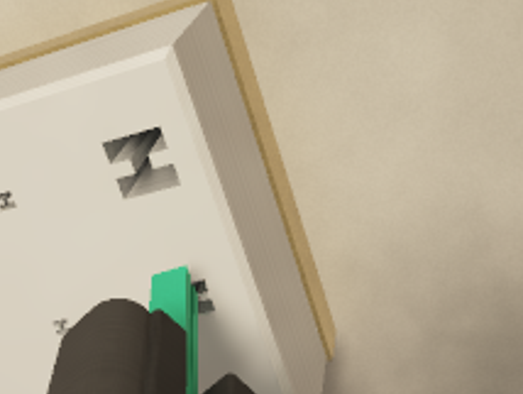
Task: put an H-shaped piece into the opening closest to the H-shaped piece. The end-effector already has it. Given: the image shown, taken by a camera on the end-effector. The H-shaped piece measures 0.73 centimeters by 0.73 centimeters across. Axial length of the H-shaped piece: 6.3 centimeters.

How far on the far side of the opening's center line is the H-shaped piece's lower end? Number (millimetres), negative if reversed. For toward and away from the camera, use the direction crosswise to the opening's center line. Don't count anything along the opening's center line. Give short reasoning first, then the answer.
Tip at x=175, y=285, opening at x=193, y=299
Gap along the axis ≈ 8.7 mm
Pushed straight in, it lands at x=183, y=265
Its miss has a component of 27.6 px closer to the camera
Scale that way ≈ 4.06 px/mm
Offset = 27.6 / 4.06 = 6.8 mm
=> -6.8
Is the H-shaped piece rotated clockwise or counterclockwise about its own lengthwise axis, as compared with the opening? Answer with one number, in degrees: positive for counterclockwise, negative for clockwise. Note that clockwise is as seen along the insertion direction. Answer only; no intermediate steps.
-1
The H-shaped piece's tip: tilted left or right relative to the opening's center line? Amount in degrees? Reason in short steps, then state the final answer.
Tip at x=175, y=285
10 mm back along its center line: x=174, y=308
If it were straight, that would be at x=164, y=309
The difference has a component of 8.5 px right
At about 5.19 px/mm, that's 8.5 / 5.19 = 1.6 mm
Its rear end leans asin(1.6 / 10) = 9° that way, so its tip points left
=> left, 9°
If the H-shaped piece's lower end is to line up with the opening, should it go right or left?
right
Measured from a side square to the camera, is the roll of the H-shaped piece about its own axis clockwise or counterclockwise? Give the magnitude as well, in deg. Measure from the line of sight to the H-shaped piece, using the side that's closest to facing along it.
counterclockwise, 21°
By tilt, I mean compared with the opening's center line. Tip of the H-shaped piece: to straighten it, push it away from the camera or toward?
Toward
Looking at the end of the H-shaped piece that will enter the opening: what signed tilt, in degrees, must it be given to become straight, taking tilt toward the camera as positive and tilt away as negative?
6°
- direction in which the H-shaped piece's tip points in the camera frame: [0.04, -0.43, 0.90]
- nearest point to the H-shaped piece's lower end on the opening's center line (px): x=184, y=320
